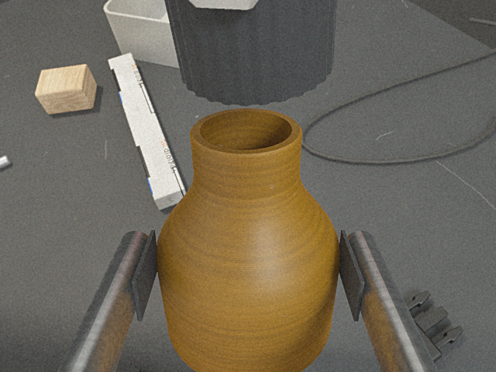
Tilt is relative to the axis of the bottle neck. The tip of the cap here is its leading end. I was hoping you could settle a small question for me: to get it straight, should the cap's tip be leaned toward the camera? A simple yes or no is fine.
Yes

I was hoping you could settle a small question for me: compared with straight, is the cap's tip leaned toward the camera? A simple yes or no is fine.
No

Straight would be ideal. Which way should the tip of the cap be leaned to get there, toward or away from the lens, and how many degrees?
Toward the lens, 11°

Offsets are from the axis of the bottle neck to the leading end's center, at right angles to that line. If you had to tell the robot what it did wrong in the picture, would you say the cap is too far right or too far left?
I'd say it's too far right.

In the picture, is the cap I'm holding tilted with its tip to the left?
No
